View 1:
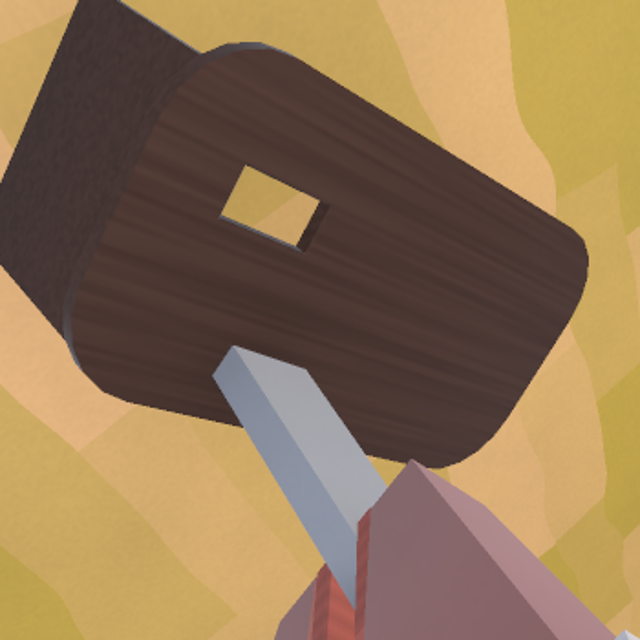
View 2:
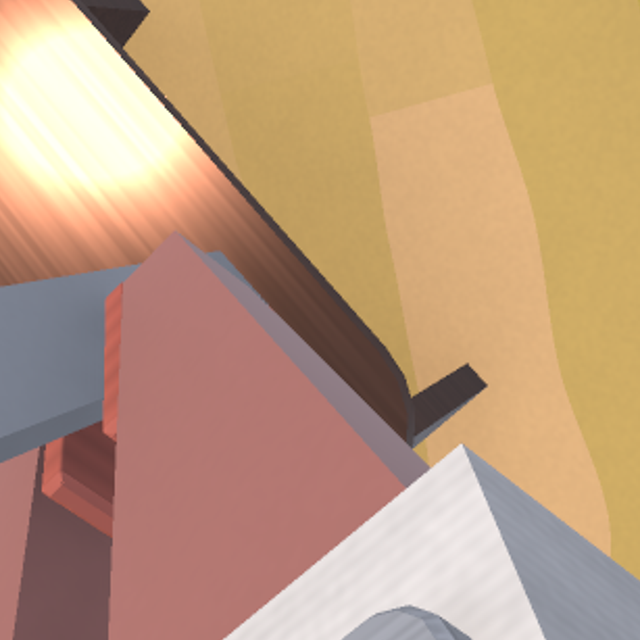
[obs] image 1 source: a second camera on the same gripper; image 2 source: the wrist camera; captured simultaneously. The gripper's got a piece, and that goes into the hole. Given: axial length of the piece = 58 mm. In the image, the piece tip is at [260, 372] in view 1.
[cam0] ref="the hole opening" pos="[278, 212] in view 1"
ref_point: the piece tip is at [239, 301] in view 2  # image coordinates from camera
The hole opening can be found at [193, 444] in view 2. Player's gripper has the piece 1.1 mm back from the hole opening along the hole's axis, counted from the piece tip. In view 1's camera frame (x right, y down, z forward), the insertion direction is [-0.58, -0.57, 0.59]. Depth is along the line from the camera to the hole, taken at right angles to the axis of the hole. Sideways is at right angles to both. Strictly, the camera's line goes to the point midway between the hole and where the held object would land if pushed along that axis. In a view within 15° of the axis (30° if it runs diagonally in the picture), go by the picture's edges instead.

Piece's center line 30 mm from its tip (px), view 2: [88, 345]

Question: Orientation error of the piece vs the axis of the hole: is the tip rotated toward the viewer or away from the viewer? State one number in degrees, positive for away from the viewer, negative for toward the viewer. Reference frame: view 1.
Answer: 1

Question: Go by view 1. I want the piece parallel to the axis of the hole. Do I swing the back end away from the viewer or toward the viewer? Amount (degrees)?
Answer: Away, 1 degree

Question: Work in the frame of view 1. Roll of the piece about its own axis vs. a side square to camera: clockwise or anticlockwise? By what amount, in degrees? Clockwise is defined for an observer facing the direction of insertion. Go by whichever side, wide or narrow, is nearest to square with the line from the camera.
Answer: Anticlockwise, 30 degrees

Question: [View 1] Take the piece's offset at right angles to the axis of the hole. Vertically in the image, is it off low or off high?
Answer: Low

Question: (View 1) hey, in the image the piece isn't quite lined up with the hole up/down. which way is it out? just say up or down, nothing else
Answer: down

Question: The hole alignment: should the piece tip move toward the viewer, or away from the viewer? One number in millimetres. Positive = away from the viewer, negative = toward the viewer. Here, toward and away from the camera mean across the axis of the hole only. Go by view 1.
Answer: -10

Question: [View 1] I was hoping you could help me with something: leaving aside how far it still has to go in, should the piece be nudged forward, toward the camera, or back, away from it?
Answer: forward
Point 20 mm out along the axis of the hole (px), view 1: [417, 319]
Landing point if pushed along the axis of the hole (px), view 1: [254, 366]
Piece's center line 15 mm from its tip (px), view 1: [329, 477]
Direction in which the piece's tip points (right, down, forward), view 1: [-0.46, -0.68, 0.58]
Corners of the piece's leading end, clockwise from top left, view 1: [232, 345], [305, 369], [285, 397], [212, 375]
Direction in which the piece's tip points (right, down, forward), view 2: [0.44, -0.07, 0.90]
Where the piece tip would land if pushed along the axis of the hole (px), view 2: [245, 299]
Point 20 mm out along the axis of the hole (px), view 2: [68, 506]

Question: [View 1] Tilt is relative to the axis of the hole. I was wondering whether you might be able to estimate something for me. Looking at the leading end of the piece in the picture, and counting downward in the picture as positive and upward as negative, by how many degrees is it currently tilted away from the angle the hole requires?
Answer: -9°

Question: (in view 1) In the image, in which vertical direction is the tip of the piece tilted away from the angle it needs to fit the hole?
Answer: Up
